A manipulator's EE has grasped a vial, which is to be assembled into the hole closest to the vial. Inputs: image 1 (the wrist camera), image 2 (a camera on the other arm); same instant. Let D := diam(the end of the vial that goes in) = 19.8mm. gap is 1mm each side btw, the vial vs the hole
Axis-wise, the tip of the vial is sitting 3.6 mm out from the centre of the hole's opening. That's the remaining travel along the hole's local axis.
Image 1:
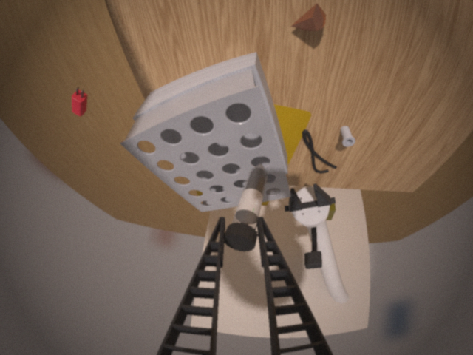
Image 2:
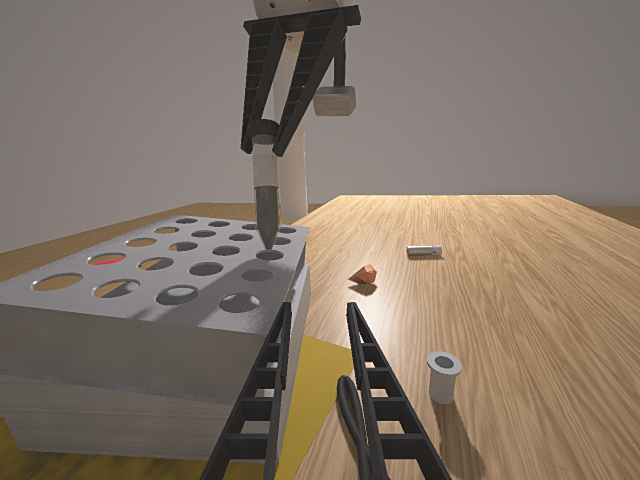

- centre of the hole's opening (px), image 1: (260, 162)
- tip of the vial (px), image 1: (260, 165)
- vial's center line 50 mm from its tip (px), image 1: (252, 196)
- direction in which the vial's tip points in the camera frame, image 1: [0.25, -0.62, 0.74]
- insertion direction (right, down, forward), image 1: [0.00, -0.83, 0.56]
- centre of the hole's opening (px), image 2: (269, 254)
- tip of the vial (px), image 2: (268, 250)
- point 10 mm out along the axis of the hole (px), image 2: (269, 243)
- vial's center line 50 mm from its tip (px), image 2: (266, 188)
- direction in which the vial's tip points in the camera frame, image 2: [0.04, 1.00, -0.03]
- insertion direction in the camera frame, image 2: [-0.07, 0.94, 0.32]
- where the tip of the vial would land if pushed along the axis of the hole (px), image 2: (268, 254)
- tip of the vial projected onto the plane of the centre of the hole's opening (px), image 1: (260, 163)
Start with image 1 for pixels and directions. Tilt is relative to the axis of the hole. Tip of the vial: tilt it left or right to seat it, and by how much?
Left by 12°
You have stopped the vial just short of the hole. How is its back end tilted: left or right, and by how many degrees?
Left, 12°
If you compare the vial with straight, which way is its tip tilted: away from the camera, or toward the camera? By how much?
Away from the camera, 18 degrees
